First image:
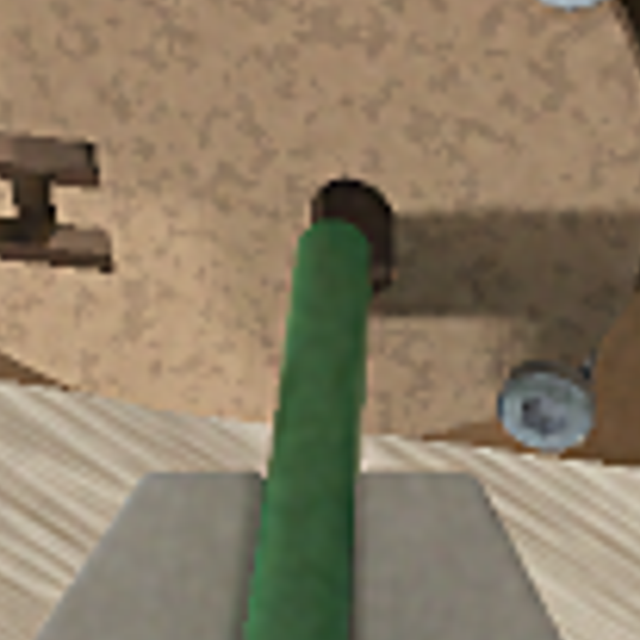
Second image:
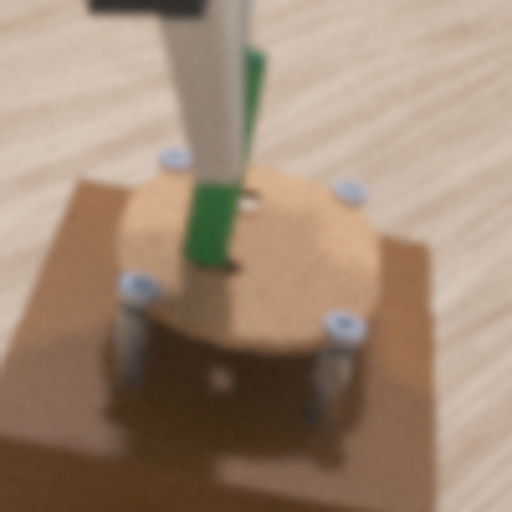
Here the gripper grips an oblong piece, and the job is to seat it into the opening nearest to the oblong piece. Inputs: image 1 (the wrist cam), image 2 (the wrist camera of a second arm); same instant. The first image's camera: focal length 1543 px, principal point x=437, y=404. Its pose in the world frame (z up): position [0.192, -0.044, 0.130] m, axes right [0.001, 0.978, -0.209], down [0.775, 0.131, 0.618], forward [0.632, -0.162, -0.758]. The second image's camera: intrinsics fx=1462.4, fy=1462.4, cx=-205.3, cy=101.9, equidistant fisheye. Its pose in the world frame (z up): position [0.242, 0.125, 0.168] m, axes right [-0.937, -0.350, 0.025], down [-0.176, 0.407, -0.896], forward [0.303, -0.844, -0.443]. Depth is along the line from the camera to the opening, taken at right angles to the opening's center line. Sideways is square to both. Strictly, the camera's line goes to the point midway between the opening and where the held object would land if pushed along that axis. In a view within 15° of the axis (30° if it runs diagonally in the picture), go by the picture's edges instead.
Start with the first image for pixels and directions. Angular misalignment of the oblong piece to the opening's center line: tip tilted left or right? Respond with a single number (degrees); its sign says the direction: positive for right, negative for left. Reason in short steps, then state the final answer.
Tip at x=334, y=273
20 mm back along its center line: x=313, y=490
If it were straight, that would be at x=233, y=488
The difference has a component of 73.2 px right
At about 19.48 px/mm, that's 73.2 / 19.48 = 3.8 mm
Its rear end leans asin(3.8 / 20) = 11° that way, so its tip points left
Answer: -11
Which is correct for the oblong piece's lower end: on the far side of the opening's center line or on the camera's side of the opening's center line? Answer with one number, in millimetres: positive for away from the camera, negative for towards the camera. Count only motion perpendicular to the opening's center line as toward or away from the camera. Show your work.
The first image: tip at x=334, y=273, opening at x=353, y=239
The second image: tip at x=204, y=254, opening at x=217, y=264
Let g be the gap along the axis, d the offset away from the first image's camera, and s the offset to the right in the first image
s ≈ -0.2 mm
In the first image it looks 2.4 mm out along the axis: 0.59 g + 0.81 d = 2.4
In the second image it looks 1.1 mm out along the axis: 0.86 g + 0.2 d - 0.47 s = 1.1
Solving: g = 0.6 mm, d = 2.5 mm
Answer: 2.5
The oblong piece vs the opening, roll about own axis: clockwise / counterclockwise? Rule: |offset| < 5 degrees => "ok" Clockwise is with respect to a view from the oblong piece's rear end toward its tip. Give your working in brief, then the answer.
Across its tip, its midline runs from x=297, y=273 to x=370, y=273
Matched to the opening, that would run from x=297, y=273 to x=370, y=273
So it's rolled about 0°
Answer: ok
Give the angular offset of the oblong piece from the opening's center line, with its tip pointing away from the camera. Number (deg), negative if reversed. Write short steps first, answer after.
Tip at x=334, y=273
20 mm back along its center line: x=313, y=490
If it were straight, that would be at x=233, y=488
The difference has a component of 24.9 px towards the camera
At about 13.61 px/mm, that's 24.9 / 13.61 = 1.8 mm
Its rear end leans asin(1.8 / 20) = 5° that way, so its tip points away from the camera
Answer: 5
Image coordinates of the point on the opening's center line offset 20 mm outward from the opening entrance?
x=255, y=450
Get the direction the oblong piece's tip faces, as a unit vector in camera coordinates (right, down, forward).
[0.00, -0.62, 0.78]
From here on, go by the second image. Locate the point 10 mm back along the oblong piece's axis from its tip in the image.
x=213, y=204
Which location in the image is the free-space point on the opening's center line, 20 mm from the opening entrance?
x=239, y=146
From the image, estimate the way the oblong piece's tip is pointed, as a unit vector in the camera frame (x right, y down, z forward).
[0.04, 0.79, 0.61]
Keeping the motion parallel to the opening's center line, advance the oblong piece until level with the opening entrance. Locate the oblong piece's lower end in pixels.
x=203, y=257
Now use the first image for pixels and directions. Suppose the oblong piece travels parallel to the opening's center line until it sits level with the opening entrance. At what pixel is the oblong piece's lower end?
x=336, y=267
